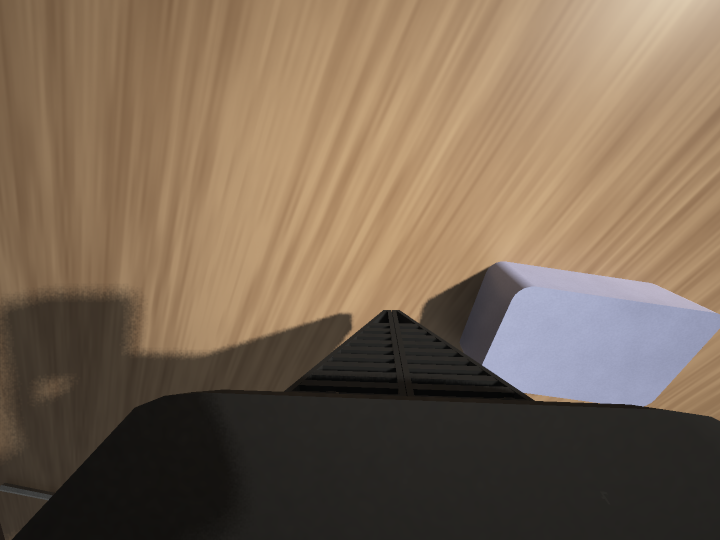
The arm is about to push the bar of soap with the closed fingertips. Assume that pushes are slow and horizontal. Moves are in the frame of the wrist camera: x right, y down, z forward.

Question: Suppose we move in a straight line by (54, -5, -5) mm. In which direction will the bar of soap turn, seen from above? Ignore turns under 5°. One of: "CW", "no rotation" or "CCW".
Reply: CW
